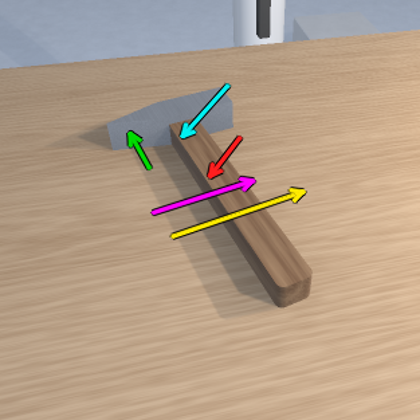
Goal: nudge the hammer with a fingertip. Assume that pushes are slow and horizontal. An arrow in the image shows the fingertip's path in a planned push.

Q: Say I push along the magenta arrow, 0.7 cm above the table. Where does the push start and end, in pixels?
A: From (153, 212) to (252, 180)

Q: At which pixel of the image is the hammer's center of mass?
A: (186, 126)

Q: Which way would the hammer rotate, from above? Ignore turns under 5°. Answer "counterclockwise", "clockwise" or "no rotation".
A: counterclockwise
